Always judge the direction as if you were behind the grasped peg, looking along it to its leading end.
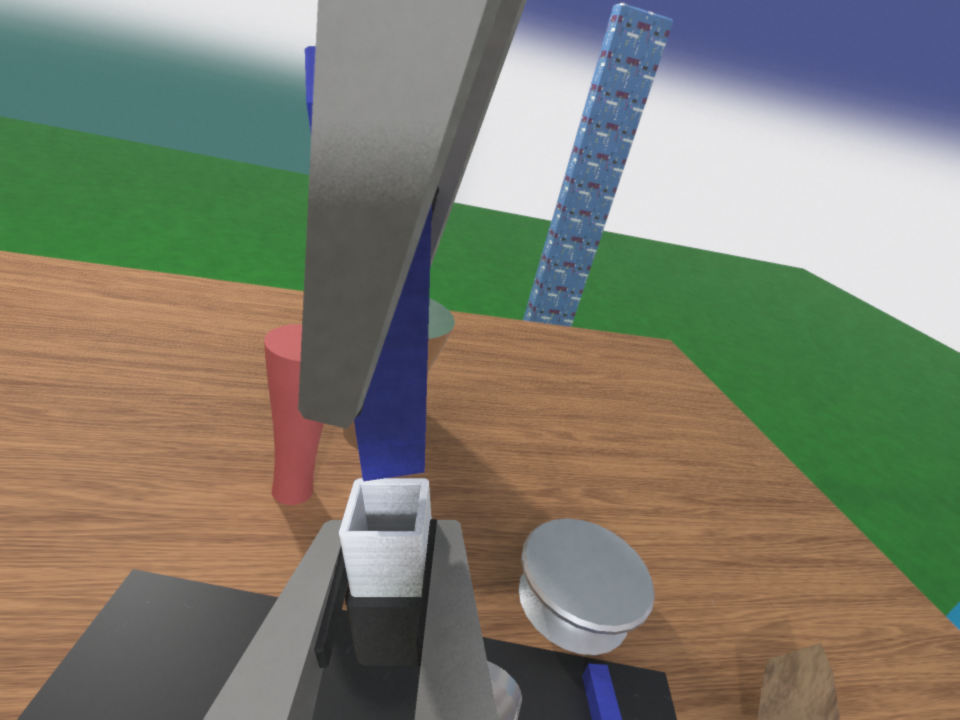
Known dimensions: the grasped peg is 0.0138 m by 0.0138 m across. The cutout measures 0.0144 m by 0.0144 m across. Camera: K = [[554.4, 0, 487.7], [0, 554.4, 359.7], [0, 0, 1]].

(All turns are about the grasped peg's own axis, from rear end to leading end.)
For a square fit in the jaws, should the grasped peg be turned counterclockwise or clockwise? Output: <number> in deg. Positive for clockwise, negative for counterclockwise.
15
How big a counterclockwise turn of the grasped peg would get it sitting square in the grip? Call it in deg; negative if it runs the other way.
-15
